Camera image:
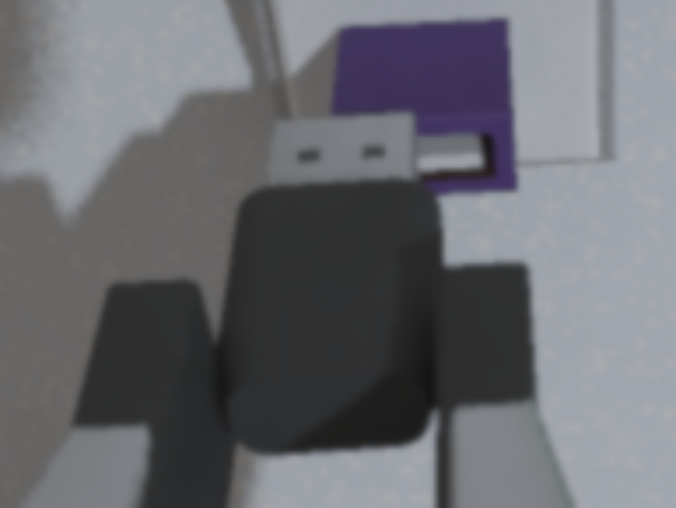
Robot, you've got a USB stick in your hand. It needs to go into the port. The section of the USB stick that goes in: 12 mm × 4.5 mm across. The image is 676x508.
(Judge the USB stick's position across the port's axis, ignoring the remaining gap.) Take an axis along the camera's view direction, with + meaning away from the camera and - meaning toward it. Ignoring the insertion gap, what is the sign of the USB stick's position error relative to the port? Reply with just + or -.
-
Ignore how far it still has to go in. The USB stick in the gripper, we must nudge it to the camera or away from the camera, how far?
Away from the camera, 2.4 mm.
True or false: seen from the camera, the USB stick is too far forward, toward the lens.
True
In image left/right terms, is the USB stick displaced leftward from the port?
Yes
